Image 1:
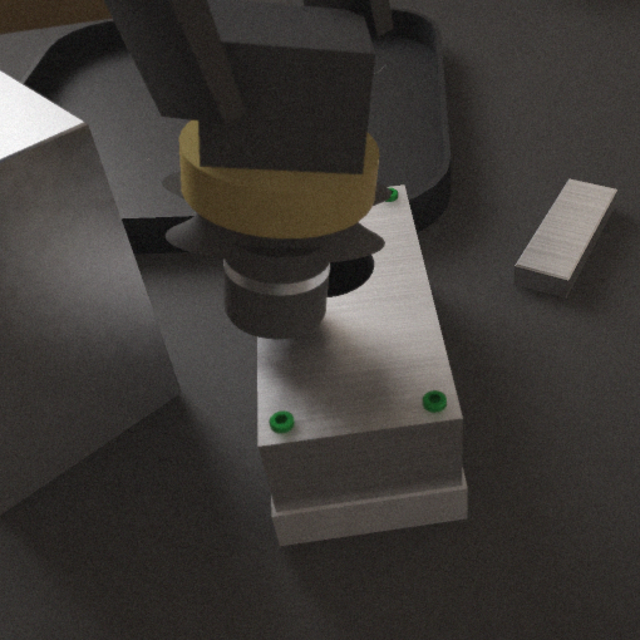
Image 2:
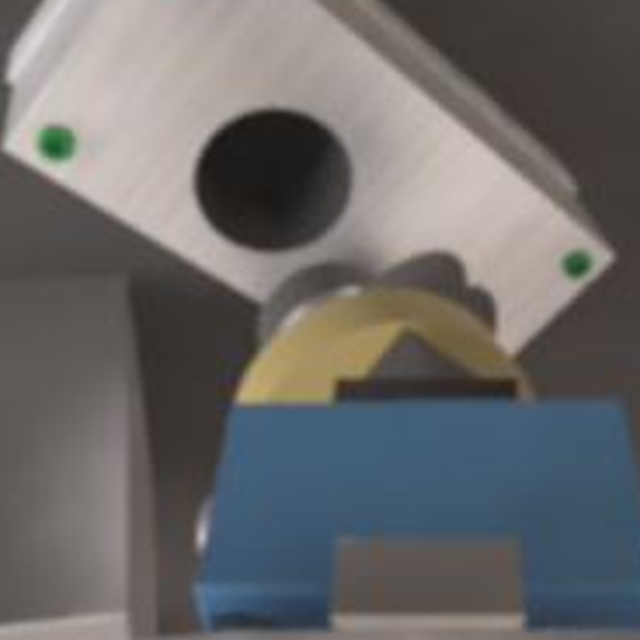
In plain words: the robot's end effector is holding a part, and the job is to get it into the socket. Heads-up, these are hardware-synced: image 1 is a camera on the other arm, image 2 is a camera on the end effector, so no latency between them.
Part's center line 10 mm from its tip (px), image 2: (340, 350)
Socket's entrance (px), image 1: (327, 267)
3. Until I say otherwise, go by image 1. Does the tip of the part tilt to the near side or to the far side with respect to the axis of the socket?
Near side
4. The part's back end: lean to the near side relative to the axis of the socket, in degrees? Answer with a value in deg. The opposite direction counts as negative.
-3.3
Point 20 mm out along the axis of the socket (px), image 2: (289, 249)
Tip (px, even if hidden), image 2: (327, 325)
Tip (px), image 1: (275, 309)
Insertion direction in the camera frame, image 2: [-0.22, -0.65, 0.73]
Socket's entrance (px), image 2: (274, 184)
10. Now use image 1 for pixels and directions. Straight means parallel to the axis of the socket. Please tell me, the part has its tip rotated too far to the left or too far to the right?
Too far to the left.
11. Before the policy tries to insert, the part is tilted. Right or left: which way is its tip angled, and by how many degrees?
Left, 10.7 degrees
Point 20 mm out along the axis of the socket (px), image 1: (318, 206)
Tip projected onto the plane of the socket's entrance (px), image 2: (323, 306)
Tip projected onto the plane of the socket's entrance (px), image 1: (279, 326)
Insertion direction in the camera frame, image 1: [0.04, 0.72, 0.69]
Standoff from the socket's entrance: 5.9 mm
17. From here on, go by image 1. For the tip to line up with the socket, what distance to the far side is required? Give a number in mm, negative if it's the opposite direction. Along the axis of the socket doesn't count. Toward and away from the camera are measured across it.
21.0
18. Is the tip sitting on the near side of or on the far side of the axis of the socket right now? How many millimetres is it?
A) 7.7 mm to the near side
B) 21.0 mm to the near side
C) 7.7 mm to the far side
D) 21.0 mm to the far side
B
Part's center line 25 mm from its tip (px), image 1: (278, 223)
